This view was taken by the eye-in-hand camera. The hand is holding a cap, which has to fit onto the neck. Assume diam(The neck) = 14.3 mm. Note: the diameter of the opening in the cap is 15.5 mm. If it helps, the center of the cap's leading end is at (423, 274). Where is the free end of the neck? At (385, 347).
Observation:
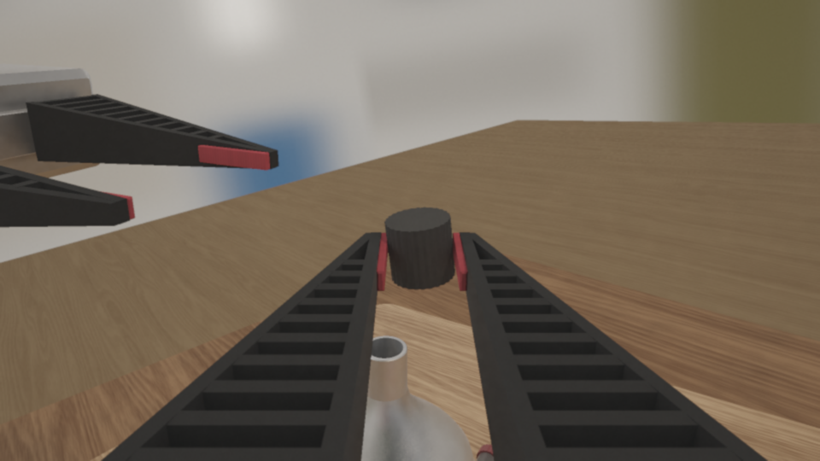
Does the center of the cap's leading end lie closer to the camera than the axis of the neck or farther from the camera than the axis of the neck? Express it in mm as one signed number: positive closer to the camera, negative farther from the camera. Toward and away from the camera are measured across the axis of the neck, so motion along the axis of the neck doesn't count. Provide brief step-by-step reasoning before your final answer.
Leading end at (423, 274), neck at (385, 347)
Gap along the axis ≈ 24.4 mm
Pushed straight on, it lands at (422, 342)
Its miss has a component of 5.2 px farther from the camera
Scale that way ≈ 1.74 px/mm
Offset = 5.2 / 1.74 = 3.0 mm
=> -3.0
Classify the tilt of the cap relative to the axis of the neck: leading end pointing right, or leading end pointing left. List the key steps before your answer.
Leading end at (423, 274)
10 mm back along its center line: (420, 245)
If it were straight, that would be at (423, 245)
The difference has a component of 3.4 px left
At about 3.32 px/mm, that's 3.4 / 3.32 = 1.0 mm
Its back end leans asin(1.0 / 10) = 6° that way, so its leading end points right
=> right
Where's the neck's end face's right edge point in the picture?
(407, 347)
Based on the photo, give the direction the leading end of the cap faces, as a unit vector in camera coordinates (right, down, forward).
[0.10, 0.92, 0.37]
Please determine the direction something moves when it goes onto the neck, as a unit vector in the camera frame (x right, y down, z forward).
[0.00, 0.93, 0.38]
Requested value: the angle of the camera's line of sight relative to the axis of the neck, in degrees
56
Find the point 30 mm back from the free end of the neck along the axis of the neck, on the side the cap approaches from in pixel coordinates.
(383, 262)
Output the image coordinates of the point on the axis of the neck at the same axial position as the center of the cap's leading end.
(383, 279)
